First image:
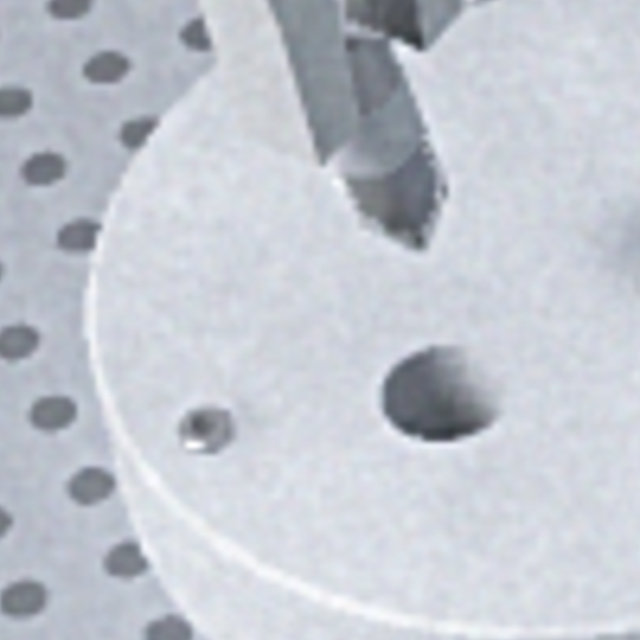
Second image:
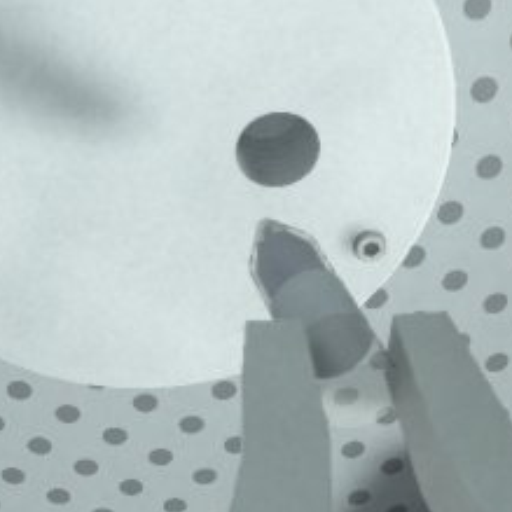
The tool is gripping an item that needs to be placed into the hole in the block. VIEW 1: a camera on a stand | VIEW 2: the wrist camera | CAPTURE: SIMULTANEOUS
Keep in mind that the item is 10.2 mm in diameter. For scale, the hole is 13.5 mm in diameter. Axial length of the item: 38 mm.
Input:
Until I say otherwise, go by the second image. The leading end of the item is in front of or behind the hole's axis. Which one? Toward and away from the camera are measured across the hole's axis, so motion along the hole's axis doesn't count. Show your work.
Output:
The second image: tip at (264, 225), hole at (277, 150)
The first image: tip at (418, 243), hole at (445, 392)
Let g be the gap along the axis, d the offset away from the second image's camera, and s the offset to the right in the second image
s ≈ -4.5 mm
In the second image it looks 10.0 mm out along the axis: 0.48 g + 0.88 d + 0.02 s = 10.0
In the first image it looks 15.1 mm out along the axis: 0.68 g + 0.33 d - 0.65 s = 15.1
Solving: g = 16.8 mm, d = 2.3 mm
Final answer: behind
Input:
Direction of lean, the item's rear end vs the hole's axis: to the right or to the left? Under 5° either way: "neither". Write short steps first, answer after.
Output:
Tip at (264, 225)
30 mm back along its center line: (337, 353)
If it were straight, that would be at (292, 356)
The difference has a component of 44.9 px to the right
At about 8.36 px/mm, that's 44.9 / 8.36 = 5.4 mm
Its rear end leans asin(5.4 / 30) = 10° that way, so its tip points to the left
Final answer: right
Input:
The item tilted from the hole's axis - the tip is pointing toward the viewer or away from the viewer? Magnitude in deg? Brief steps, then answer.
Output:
If it were straight, the item would be seen about 33° from end-on
It's seen about 37° from end-on
Its rear end leans 37 - 33 = 4° away from the viewer, so its tip points toward the viewer
Final answer: 4° toward
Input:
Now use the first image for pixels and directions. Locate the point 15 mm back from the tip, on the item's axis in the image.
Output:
(382, 158)
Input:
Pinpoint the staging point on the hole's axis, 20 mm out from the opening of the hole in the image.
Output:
(421, 257)
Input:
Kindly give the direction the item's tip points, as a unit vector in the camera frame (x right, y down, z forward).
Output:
[0.12, 0.49, 0.86]
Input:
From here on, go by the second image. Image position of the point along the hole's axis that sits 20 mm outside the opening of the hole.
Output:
(295, 216)
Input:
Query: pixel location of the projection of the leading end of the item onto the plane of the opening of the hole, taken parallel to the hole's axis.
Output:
(252, 169)
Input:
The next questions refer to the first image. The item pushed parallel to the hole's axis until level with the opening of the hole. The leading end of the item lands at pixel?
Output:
(439, 356)
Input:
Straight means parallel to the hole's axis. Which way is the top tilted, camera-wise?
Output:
Toward the camera.
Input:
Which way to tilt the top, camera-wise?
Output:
Away from the camera.
